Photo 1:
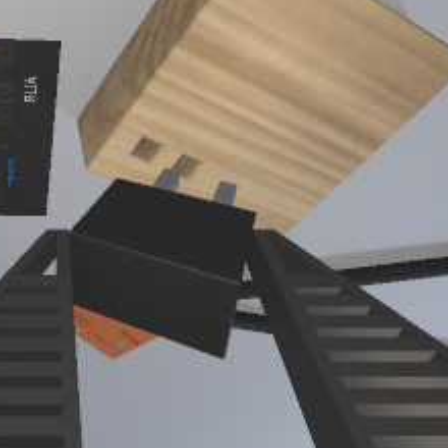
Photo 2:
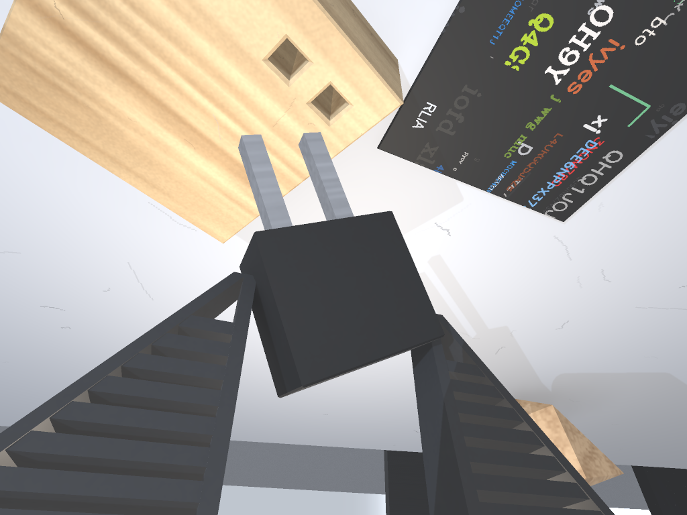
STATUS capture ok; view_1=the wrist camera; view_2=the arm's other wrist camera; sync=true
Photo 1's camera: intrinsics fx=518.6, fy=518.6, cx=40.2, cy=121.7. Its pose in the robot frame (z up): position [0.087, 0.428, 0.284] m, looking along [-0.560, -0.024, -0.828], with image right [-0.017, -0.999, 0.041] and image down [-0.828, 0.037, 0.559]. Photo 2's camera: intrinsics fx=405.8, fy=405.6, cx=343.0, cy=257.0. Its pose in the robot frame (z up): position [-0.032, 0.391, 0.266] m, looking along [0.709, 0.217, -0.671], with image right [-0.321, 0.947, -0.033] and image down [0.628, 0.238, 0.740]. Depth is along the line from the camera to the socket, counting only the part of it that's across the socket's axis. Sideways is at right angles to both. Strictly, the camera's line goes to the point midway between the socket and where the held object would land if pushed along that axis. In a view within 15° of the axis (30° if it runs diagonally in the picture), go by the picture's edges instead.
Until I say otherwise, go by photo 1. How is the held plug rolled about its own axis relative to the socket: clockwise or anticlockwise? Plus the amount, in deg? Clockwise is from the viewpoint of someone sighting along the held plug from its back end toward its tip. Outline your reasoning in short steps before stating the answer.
Across its tip, its midline runs from (163, 175) to (236, 192)
Matched to the socket, that would run from (169, 161) to (228, 206)
So it's rolled about 28° anticlockwise
So: 28 degrees anticlockwise
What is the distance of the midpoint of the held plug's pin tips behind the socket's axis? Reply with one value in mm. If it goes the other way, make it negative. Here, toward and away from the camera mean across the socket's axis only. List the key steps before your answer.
Photo 1: tip at (198, 183), socket at (166, 159)
Photo 2: tip at (280, 139), socket at (309, 84)
Let g be the gap along the axis, d the offset away from photo 1's camera, and s the offset to the right in photo 1
s ≈ 4.7 mm
In photo 1 it looks 7.2 mm out along the axis: 0.66 g + 0.75 d - 0.02 s = 7.2
In photo 2 it looks 10.7 mm out along the axis: 0.43 g - 0.85 d + 0.31 s = 10.7
Solving: g = 14.9 mm, d = -3.4 mm
So: -3.4
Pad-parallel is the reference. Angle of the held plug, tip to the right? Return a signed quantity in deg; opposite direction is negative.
26
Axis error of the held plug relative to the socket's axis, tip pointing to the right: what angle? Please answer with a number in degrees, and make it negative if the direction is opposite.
19
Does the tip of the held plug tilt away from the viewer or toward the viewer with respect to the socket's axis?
away
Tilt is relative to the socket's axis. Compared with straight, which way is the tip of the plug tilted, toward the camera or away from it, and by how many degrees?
Away from the camera, 27°
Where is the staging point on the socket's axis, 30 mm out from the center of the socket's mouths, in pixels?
(202, 252)
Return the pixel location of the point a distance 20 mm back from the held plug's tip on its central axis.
(179, 223)
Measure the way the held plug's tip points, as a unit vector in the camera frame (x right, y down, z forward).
[0.45, -0.27, 0.85]
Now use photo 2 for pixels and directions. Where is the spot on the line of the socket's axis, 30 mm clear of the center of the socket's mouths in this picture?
(292, 171)
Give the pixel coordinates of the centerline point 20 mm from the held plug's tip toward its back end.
(314, 233)
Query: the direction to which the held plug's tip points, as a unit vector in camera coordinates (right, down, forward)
[-0.34, -0.90, 0.27]
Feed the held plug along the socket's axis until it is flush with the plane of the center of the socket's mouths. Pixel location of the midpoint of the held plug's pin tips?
(290, 101)
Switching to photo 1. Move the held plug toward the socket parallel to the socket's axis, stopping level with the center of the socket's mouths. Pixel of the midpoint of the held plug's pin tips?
(180, 143)
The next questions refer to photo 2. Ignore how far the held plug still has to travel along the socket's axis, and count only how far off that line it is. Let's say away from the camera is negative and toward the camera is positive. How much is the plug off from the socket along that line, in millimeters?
-4.9 mm
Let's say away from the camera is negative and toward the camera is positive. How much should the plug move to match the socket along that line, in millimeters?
+4.9 mm
